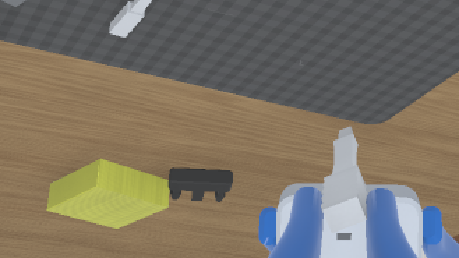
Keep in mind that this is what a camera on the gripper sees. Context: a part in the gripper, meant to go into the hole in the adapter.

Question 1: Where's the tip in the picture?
(345, 130)
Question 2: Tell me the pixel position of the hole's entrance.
(344, 236)
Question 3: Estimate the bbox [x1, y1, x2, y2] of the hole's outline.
[336, 232, 351, 240]
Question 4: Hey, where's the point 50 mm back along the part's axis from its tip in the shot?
(344, 184)
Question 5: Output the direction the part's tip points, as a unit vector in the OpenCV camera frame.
[0.02, -0.13, 0.99]
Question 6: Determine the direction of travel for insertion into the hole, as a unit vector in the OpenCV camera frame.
[0.02, -0.06, 1.00]
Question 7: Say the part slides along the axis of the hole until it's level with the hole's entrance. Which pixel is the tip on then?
(345, 130)
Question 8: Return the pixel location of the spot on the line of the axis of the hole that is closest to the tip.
(344, 237)
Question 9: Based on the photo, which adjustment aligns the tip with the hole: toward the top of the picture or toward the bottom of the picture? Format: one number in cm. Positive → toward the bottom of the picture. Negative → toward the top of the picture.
3.03
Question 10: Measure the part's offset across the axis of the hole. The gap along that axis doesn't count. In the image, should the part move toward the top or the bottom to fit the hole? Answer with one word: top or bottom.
bottom
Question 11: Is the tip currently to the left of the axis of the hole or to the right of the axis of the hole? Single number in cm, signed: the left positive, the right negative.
-0.05
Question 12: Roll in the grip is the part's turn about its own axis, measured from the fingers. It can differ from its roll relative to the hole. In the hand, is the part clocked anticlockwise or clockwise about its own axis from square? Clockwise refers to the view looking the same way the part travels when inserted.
Anticlockwise
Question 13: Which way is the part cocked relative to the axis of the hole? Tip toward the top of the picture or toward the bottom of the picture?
Up
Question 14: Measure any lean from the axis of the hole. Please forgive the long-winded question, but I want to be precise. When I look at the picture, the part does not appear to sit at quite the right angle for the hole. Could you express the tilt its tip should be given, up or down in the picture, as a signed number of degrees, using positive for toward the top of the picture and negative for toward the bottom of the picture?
-4°
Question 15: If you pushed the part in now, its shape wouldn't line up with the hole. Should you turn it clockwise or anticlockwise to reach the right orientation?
Turn it clockwise.
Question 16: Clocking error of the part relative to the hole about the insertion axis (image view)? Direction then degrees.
CCW 23 deg
